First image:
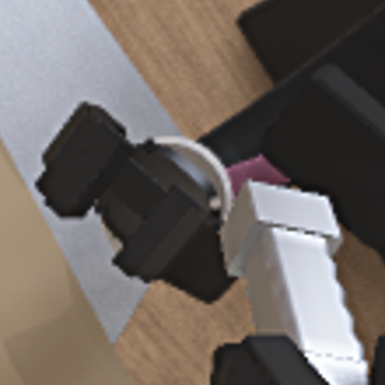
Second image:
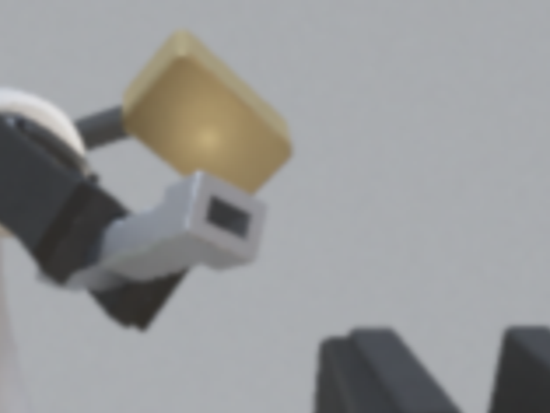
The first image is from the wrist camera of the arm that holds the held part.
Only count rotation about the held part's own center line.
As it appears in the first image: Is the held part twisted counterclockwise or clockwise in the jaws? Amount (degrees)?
13° clockwise
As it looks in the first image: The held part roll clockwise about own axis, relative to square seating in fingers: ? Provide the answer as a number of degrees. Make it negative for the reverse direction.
+13
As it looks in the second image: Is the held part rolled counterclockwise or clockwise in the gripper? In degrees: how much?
13° counterclockwise
